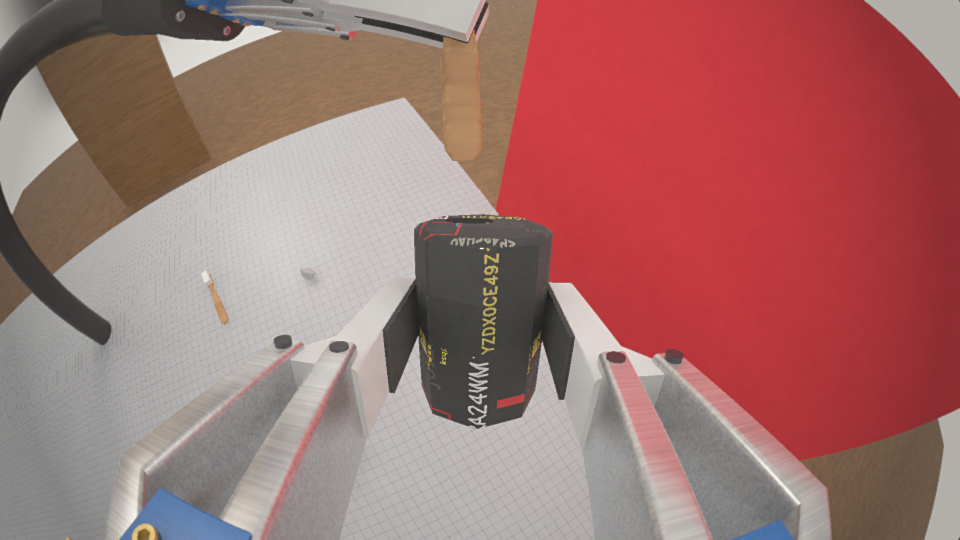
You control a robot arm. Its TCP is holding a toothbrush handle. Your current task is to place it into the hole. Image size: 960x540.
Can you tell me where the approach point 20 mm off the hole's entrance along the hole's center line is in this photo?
(470,164)

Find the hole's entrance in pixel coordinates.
(469,220)

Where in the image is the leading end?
(463,160)

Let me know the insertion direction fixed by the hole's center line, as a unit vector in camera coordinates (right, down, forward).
[-0.02, 0.95, 0.32]

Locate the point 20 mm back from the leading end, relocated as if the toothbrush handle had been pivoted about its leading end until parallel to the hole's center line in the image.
(464,103)

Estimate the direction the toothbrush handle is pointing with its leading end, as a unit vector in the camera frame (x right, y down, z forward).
[0.03, 0.96, 0.29]

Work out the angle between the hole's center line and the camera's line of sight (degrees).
79

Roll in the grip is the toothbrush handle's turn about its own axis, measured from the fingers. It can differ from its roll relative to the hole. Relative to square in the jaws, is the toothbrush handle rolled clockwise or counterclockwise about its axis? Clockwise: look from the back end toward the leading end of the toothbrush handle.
counterclockwise

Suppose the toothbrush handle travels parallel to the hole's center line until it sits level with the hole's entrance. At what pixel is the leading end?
(462,220)

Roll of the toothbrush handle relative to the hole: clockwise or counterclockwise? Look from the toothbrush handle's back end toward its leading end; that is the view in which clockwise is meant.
counterclockwise

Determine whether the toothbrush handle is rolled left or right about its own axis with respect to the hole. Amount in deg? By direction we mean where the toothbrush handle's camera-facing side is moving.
22° right

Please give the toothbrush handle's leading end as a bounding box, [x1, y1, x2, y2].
[452, 160, 474, 160]

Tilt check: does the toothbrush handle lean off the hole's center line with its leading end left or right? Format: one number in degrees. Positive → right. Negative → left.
3

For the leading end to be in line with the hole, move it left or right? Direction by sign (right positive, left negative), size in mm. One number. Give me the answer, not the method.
2.3

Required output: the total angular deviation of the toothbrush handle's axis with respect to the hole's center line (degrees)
4
